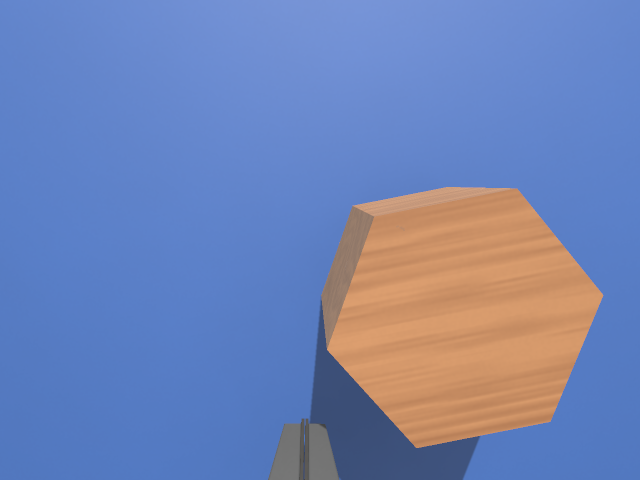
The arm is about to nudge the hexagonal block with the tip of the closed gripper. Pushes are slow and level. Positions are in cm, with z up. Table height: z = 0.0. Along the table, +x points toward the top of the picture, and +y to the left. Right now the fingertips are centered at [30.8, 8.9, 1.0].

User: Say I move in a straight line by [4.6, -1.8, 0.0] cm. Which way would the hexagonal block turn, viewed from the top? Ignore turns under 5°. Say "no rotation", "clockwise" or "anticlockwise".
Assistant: clockwise
